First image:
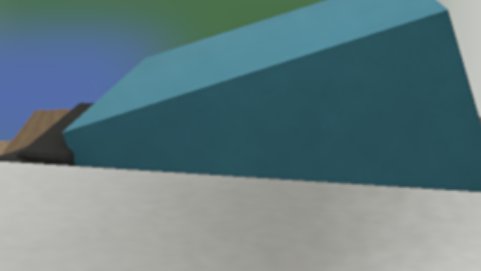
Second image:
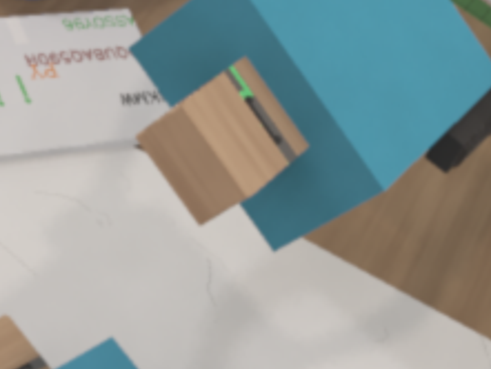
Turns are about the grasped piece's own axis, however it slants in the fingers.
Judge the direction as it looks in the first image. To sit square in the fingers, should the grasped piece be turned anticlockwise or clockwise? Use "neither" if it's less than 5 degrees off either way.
Clockwise

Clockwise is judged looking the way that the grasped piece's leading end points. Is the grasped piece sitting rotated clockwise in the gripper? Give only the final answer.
No

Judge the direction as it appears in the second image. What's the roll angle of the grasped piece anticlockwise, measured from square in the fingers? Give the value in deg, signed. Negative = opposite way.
-22
